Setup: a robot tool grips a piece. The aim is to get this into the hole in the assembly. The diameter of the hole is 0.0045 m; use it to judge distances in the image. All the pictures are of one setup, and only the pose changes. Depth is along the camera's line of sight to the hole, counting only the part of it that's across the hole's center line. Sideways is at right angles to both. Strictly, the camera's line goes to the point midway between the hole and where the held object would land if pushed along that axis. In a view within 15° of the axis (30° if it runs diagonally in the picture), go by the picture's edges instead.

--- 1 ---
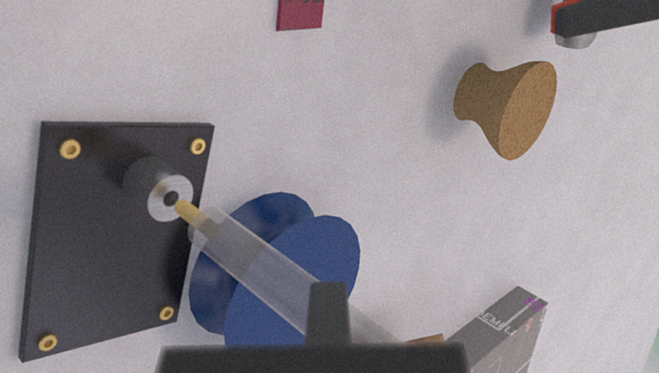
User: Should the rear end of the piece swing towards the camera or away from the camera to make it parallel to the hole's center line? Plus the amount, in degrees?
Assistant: 0°
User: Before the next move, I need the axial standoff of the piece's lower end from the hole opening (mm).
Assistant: 4.1

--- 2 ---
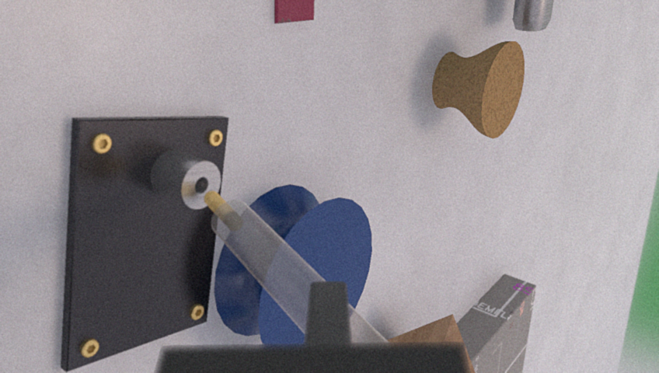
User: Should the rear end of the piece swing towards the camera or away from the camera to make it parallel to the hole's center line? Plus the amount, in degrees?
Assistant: 10° away
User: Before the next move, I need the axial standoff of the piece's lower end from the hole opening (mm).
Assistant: 2.8
